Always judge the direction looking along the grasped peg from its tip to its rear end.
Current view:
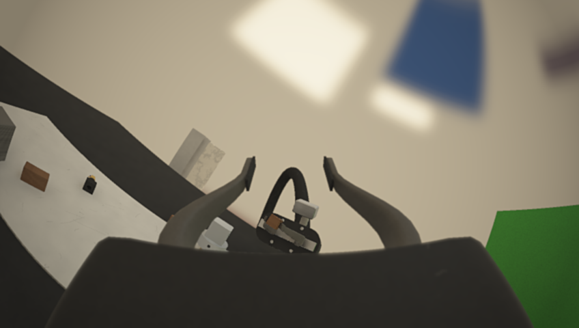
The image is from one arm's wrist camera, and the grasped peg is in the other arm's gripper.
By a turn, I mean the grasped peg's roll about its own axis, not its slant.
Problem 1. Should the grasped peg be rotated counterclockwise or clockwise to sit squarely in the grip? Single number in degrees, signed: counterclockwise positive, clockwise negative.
8.9

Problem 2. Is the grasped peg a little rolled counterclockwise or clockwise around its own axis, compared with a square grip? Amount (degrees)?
clockwise, 8.9°
